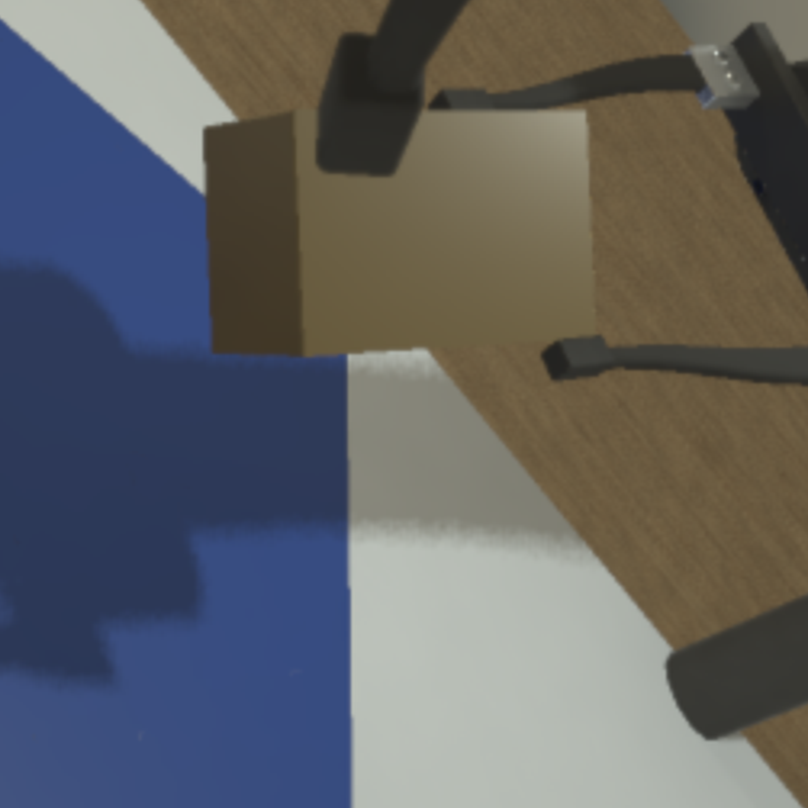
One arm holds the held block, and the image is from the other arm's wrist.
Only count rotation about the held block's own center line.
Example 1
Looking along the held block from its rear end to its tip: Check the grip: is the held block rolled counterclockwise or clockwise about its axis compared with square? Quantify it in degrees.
30° counterclockwise
